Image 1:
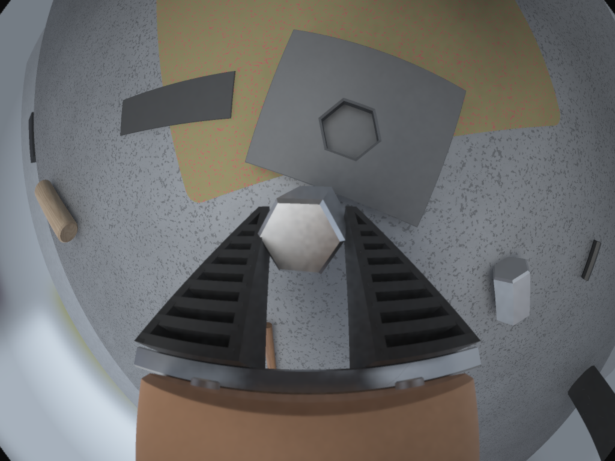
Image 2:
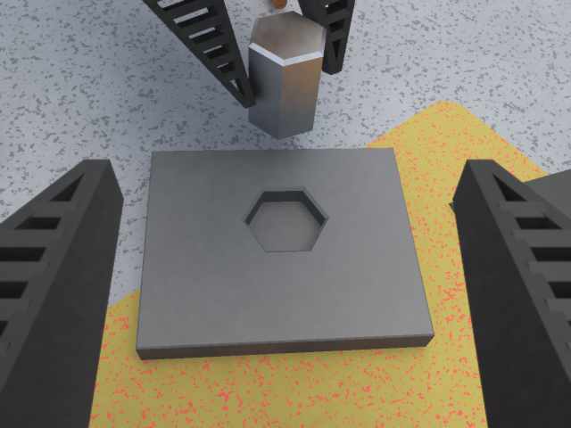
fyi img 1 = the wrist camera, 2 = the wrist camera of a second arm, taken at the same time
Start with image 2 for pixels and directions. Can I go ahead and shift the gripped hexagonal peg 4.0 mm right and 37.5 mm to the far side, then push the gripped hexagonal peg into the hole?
No. That move goes the wrong way. Turn the gripped hexagonal peg 19 degrees clockwise, as seen from its rear end. Move the gripped hexagonal peg 4.0 mm right and 37.5 mm to the near side. Then push it straight in.
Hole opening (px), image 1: (349, 128)
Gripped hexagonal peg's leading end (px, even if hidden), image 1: (315, 212)
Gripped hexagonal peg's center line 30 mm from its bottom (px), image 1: (301, 234)
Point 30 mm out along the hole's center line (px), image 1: (351, 113)
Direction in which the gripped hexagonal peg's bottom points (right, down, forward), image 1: [0.17, -0.29, 0.94]
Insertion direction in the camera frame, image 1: [0.17, -0.28, 0.95]
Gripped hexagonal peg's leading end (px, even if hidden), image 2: (282, 115)
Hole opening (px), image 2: (285, 218)
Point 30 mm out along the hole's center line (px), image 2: (291, 159)
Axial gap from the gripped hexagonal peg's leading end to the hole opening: 7.1 mm
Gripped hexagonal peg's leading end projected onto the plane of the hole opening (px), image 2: (281, 128)
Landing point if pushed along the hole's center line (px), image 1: (317, 209)

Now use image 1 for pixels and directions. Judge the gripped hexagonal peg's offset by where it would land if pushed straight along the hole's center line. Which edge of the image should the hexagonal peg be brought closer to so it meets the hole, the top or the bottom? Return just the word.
top

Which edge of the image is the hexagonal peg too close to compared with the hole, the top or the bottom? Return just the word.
bottom
